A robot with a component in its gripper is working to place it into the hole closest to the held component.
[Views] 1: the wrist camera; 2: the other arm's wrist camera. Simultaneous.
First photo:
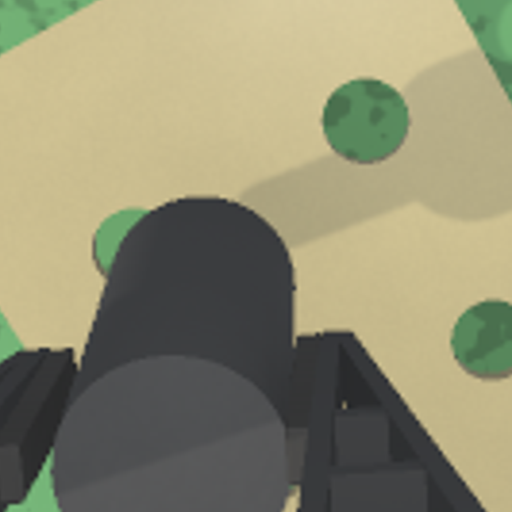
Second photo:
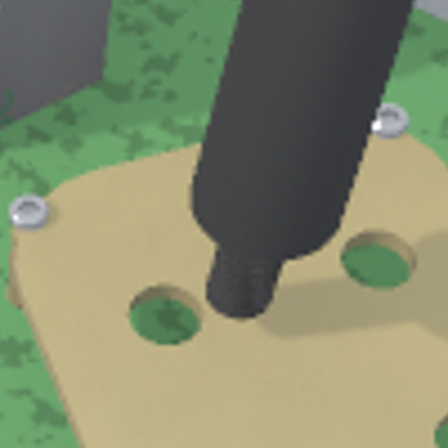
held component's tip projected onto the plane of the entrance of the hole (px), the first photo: (211, 240)
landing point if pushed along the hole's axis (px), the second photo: (231, 318)
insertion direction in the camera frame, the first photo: [-0.08, -0.23, 0.97]
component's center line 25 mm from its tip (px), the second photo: (273, 178)
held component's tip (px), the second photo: (238, 294)
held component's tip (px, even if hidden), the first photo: (208, 250)
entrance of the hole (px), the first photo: (136, 250)

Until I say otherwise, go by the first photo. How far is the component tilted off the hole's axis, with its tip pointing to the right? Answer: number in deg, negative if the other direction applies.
-2

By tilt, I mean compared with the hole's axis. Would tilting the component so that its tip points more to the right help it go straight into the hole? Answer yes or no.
yes

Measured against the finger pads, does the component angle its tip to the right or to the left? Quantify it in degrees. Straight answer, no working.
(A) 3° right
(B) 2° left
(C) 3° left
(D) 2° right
C
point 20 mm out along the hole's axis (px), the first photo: (117, 288)
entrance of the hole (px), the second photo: (165, 314)

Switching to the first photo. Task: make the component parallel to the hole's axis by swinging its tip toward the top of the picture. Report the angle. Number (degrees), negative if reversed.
+1

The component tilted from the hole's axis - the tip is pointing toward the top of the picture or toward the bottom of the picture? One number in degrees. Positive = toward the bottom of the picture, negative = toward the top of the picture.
+1
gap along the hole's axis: 6 mm

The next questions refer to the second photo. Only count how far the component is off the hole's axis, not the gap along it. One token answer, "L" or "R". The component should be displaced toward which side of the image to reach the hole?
L
